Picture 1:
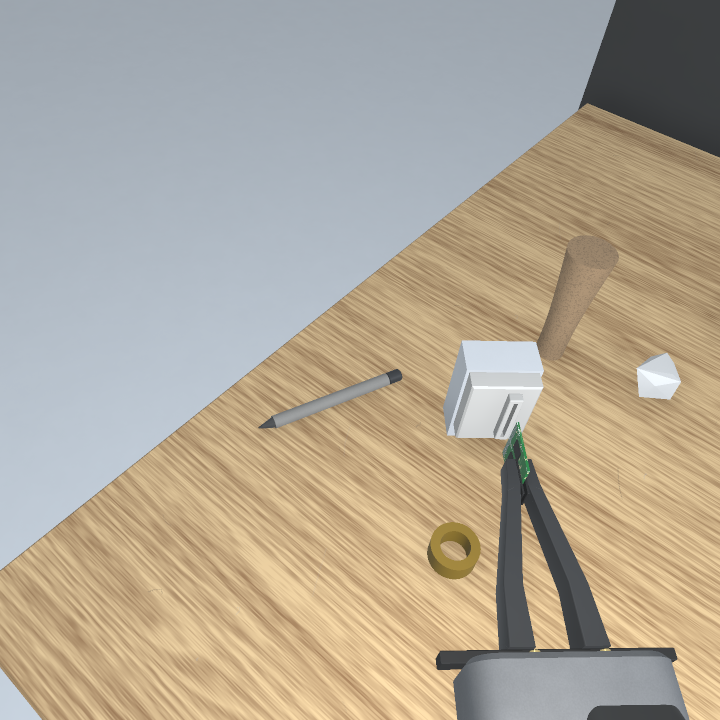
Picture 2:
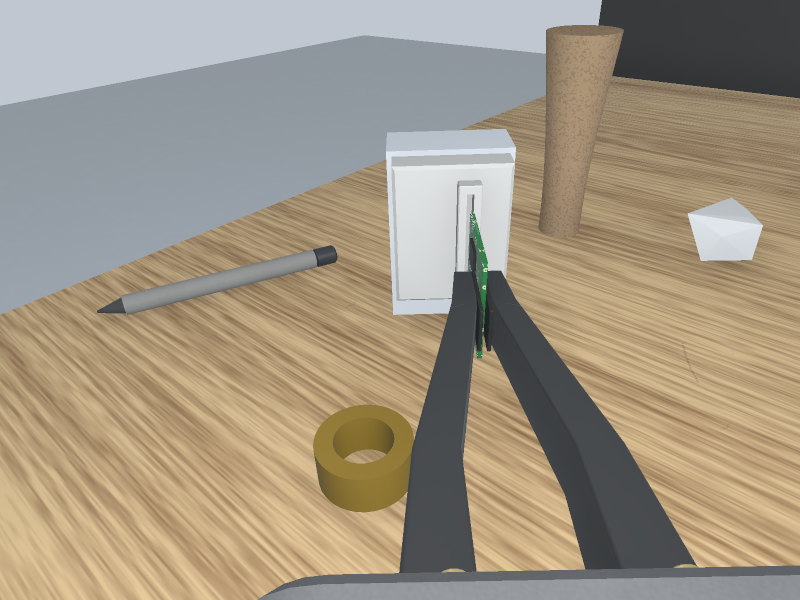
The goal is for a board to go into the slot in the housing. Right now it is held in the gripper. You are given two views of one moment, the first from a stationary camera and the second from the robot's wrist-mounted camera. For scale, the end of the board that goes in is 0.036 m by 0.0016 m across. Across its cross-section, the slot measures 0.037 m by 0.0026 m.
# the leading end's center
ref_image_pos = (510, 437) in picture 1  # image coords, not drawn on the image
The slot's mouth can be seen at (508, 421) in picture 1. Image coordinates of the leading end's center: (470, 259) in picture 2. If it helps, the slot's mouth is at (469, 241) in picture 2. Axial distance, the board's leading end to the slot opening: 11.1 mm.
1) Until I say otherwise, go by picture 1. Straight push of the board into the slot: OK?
No. Shift the board 1.1 mm to the right and 1.3 mm nearer to the camera. Then slide it straight in.
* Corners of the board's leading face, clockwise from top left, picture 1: (516, 421), (519, 421), (504, 451), (502, 451)
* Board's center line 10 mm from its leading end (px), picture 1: (513, 451)
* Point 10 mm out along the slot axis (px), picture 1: (511, 434)
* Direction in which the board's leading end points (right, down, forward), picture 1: [-0.04, -0.79, 0.61]
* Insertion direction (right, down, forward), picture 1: [-0.03, -0.77, 0.64]
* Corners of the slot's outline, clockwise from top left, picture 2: (467, 194), (474, 194), (470, 283), (464, 283)
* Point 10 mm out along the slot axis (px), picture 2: (471, 253)
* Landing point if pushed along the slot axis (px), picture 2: (467, 245)
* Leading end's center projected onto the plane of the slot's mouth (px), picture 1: (507, 422)

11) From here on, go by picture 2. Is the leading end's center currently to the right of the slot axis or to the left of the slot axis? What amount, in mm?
1.0 mm left

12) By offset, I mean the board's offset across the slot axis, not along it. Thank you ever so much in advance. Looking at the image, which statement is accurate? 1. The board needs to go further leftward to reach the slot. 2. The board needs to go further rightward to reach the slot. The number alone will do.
2
